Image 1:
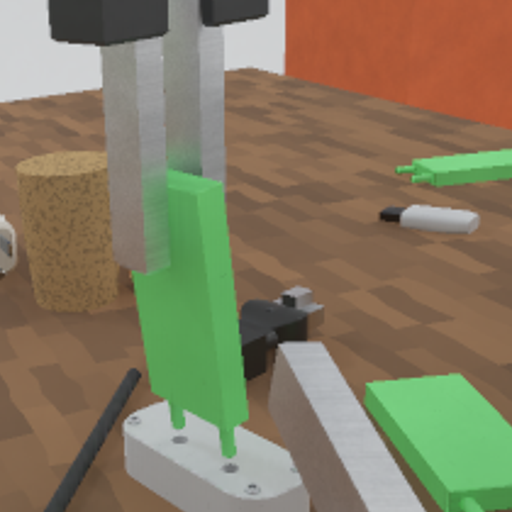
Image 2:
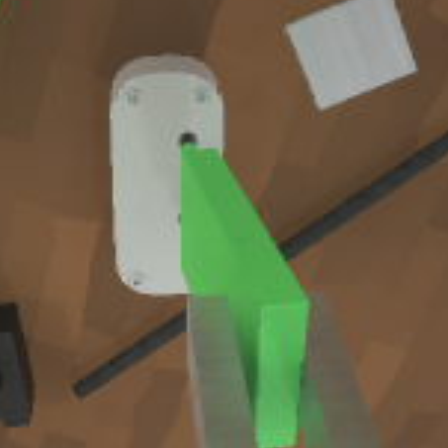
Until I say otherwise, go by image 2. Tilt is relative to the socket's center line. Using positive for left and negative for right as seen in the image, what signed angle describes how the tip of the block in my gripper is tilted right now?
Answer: 7°
